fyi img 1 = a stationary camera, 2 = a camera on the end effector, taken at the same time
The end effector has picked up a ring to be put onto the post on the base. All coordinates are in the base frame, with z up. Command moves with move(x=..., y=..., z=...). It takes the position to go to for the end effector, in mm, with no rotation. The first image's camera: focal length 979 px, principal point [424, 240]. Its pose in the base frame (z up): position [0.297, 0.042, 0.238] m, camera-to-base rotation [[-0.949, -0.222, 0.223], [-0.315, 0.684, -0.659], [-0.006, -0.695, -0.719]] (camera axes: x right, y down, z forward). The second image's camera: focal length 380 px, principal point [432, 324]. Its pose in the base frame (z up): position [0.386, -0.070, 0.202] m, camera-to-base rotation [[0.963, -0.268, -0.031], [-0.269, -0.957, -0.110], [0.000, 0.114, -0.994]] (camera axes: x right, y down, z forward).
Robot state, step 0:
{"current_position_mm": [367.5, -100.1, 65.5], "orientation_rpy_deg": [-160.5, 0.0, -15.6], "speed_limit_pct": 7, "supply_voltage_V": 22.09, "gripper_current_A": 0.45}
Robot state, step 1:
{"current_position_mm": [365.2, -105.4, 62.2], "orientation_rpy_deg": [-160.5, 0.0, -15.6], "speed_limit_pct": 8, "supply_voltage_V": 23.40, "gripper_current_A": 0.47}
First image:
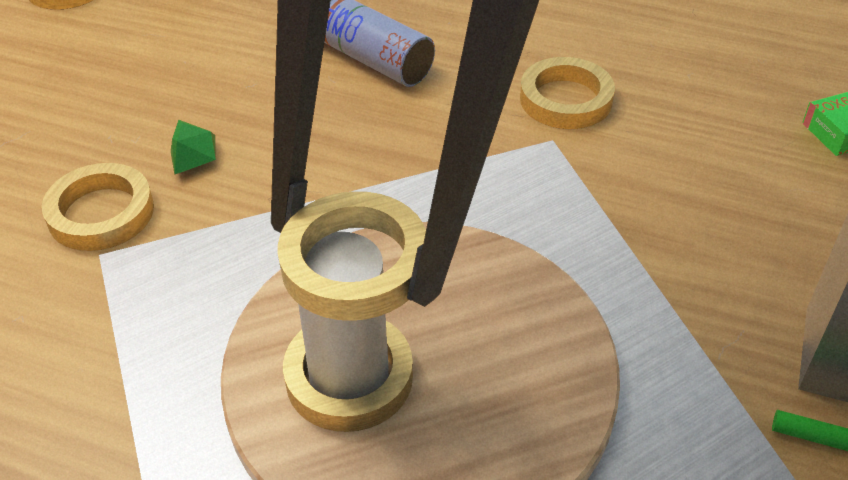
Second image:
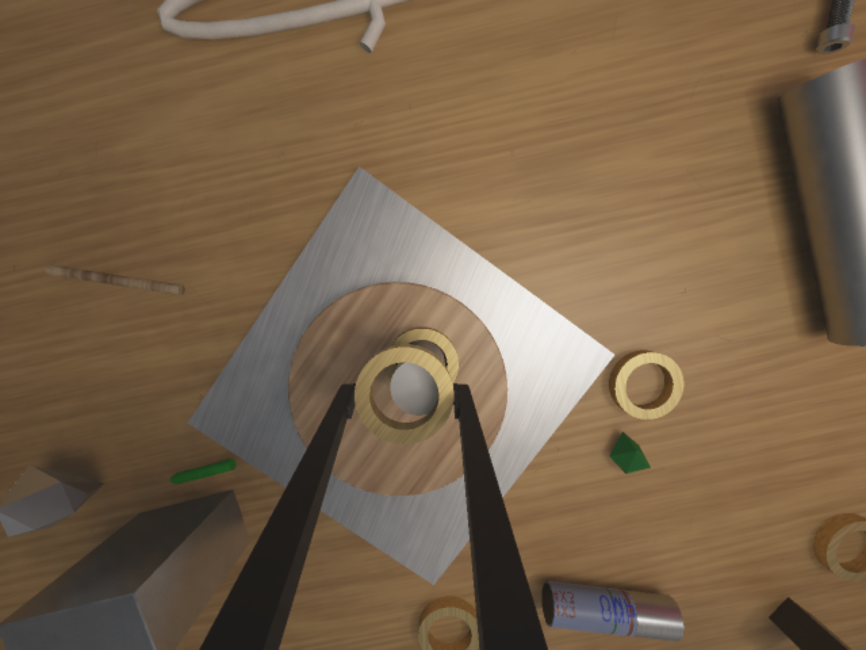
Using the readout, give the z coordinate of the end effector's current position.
62.2 mm
